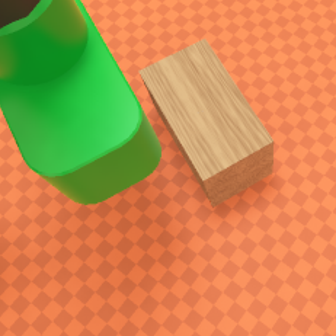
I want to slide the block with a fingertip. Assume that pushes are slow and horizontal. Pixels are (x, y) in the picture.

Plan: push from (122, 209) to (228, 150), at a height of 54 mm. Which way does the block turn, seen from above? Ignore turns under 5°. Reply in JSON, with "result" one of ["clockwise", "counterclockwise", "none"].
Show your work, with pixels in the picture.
In the picture, it goes mostly right.
The center of mass is at (209, 124). Projected to the push's height, it's at (205, 109).
The push's line passes below the center of mass.
Pushing right, below the center of mass, turns it counterclockwise.
Answer: {"result": "counterclockwise"}
